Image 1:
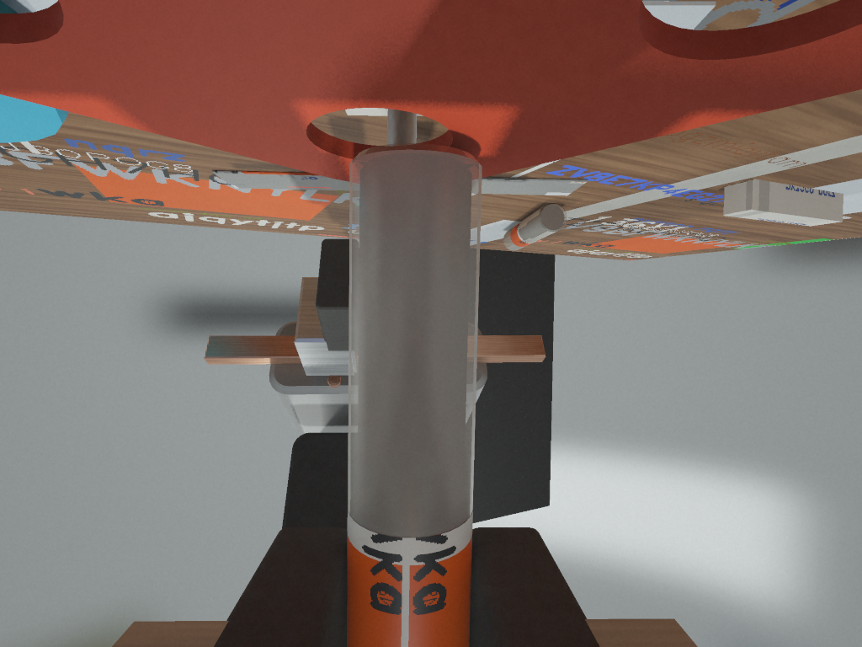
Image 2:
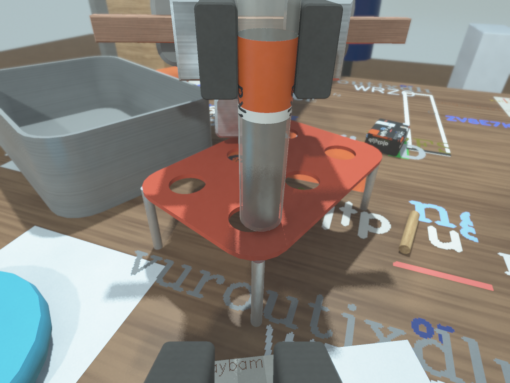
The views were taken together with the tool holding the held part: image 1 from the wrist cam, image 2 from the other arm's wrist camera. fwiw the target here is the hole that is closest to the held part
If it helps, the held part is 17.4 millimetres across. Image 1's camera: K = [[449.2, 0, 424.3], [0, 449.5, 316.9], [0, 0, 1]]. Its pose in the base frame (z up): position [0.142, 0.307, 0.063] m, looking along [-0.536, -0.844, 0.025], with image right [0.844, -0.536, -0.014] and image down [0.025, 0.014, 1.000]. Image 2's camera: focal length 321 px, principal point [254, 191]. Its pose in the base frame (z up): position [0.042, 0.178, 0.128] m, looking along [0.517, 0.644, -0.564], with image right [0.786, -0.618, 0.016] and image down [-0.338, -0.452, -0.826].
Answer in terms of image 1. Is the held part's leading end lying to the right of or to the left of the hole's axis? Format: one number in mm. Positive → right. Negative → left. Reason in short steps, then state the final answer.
Tip at [416, 161], hole at [380, 139]
Gap along the axis ≈ 1.7 mm
Pushed straight in, it lands at [416, 148]
Its miss has a component of 35.9 px right
Scale that way ≈ 7.77 px/mm
Offset = 35.9 / 7.77 = 4.6 mm
=> 4.6
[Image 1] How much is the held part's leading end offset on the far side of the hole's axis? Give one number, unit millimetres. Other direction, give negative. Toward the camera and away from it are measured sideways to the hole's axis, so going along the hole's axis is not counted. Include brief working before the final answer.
Image 1: tip at [416, 161], hole at [380, 139]
Image 2: tip at [260, 218], hole at [249, 217]
Let g be the gap along the axis, d the offset away from image 1's camera, and s the offset to the right in image 1
s ≈ 4.6 mm
In image 1 it looks 2.5 mm out along the axis: 0.94 g + 0.34 d - 0.01 s = 2.5
In image 2 it looks -0.2 mm out along the axis: 0.78 g - 0.63 d + 0.02 s = -0.2
Solving: g = 1.8 mm, d = 2.6 mm
=> 2.6
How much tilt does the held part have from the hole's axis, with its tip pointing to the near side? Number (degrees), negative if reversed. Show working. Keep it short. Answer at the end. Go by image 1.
Tip at [416, 161]
50 mm back along its center line: [410, 525]
If it were straight, that would be at [411, 534]
The difference has a component of 9.2 px to the far side
At about 3.62 px/mm, that's 9.2 / 3.62 = 2.5 mm
Its rear end leans asin(2.5 / 50) = 3° that way, so its tip points to the near side
=> 3
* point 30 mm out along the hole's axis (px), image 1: [377, 377]
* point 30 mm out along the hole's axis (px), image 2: [250, 155]
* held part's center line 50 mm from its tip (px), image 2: [265, 102]
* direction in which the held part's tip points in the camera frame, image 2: [-0.02, 0.80, 0.61]
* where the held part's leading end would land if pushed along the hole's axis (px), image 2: [260, 221]
